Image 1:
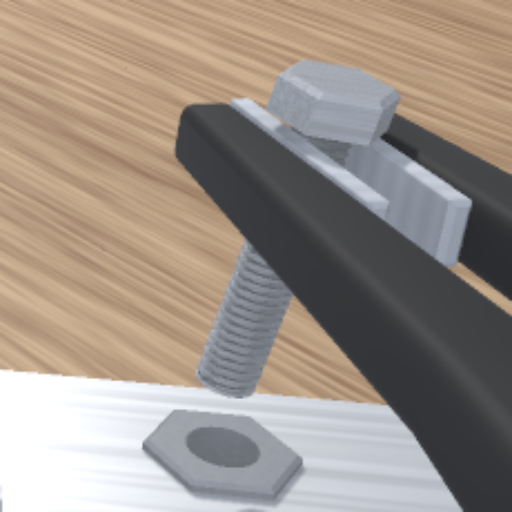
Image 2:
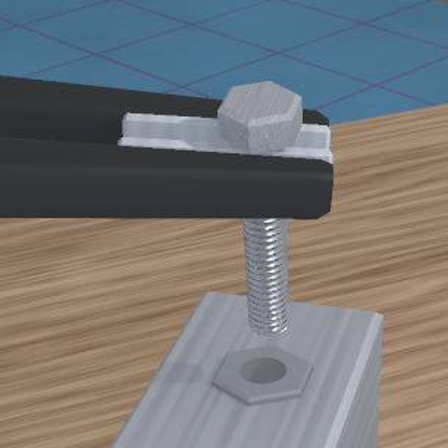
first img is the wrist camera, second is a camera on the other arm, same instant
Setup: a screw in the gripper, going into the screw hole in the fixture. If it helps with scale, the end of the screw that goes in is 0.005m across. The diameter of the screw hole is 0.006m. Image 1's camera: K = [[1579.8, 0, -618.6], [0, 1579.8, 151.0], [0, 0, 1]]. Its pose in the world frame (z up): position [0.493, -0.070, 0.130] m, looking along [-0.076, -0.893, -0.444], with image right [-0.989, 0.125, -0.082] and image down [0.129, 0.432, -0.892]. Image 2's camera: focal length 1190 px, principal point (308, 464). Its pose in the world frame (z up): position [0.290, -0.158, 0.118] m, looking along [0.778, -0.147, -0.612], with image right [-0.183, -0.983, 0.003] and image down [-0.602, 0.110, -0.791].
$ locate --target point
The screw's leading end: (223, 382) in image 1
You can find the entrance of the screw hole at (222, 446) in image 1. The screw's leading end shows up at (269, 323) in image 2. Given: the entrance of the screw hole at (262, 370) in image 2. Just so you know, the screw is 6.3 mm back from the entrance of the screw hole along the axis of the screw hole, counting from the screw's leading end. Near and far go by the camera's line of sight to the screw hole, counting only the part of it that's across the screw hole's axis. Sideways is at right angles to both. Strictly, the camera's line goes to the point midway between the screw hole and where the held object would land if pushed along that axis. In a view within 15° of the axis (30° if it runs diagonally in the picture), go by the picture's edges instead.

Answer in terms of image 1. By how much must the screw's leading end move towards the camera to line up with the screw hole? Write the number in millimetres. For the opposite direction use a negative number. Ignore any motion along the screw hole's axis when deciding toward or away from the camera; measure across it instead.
0.6
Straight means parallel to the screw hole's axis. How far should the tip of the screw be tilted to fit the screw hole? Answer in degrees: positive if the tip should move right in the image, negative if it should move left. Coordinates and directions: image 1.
+8°
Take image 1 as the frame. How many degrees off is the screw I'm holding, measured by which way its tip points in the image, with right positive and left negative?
-8°
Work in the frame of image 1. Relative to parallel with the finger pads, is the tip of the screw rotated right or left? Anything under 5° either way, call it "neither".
left
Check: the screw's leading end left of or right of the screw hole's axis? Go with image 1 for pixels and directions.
left
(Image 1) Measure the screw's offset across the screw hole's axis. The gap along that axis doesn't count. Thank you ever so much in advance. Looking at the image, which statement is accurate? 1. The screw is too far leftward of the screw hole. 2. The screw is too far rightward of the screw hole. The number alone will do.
1
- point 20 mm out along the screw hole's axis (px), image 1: (259, 253)
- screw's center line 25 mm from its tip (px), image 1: (321, 130)
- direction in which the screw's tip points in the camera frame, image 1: [-0.07, 0.88, 0.46]
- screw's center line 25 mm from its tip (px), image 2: (261, 138)
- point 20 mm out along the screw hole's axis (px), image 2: (259, 220)
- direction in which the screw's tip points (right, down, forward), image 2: [0.01, 0.69, 0.72]
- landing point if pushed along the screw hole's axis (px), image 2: (270, 368)
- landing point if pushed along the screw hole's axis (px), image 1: (213, 440)
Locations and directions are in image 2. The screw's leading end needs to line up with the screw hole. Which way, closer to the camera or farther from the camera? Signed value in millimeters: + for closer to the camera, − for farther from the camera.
0.4
